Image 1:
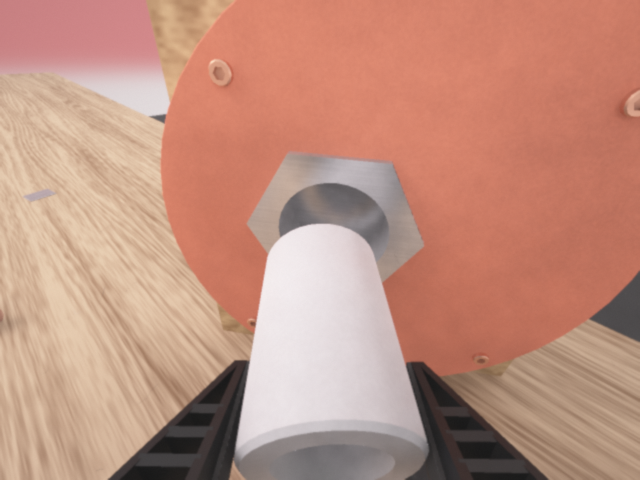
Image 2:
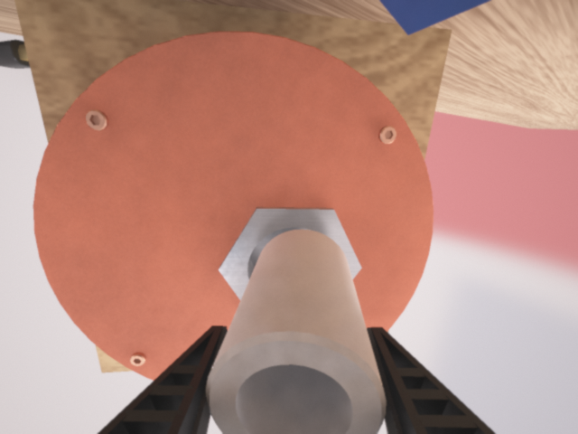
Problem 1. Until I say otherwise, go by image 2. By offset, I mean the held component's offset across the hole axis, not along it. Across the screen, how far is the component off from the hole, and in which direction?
3.0 mm to the right
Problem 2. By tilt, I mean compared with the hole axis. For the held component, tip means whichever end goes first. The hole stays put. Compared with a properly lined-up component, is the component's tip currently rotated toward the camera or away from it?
The tip is rotated 4° away from the camera.
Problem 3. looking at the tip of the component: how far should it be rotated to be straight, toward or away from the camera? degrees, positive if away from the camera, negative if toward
-4°
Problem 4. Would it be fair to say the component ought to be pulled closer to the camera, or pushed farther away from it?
pushed
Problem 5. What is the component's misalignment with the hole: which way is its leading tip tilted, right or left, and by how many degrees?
Right, 10 degrees
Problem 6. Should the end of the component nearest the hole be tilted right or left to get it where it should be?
left
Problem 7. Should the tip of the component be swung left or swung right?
It should be swung left.
